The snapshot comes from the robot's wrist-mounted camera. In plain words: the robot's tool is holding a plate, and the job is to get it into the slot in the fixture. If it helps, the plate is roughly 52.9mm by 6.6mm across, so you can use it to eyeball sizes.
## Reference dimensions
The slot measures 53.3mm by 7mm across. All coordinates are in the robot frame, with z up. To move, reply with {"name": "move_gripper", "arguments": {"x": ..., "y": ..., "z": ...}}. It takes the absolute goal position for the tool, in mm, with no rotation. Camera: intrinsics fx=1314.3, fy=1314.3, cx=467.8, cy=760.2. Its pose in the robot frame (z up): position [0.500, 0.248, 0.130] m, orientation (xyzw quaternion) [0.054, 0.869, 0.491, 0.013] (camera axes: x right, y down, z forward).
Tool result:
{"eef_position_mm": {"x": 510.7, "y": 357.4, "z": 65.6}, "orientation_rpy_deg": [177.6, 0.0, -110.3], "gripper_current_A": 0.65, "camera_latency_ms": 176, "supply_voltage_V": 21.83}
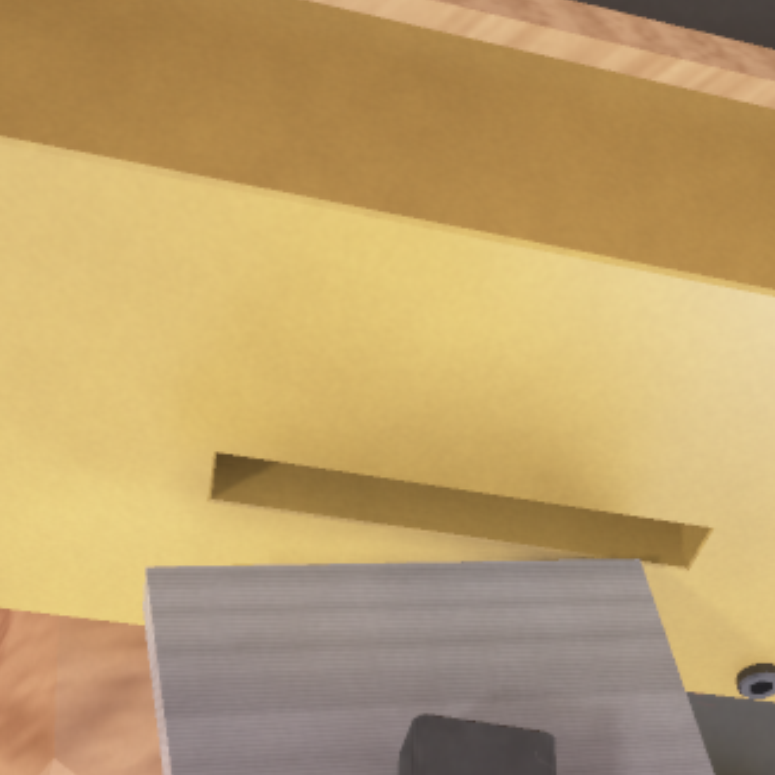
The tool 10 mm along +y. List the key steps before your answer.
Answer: Now at {"x": 510.7, "y": 357.4, "z": 65.6}
Move by {"x": 0.0, "y": 10.0, "z": 0.0}
x: 510.7 + 0.0 = 510.7
y: 357.4 + 10.0 = 367.4
z: 65.6 + 0.0 = 65.6
Final answer: {"name": "move_gripper", "arguments": {"x": 510.7, "y": 367.4, "z": 65.6}}
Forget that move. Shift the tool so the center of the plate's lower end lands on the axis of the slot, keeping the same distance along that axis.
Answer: {"name": "move_gripper", "arguments": {"x": 503.4, "y": 356.1, "z": 65.6}}
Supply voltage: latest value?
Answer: 21.83 V
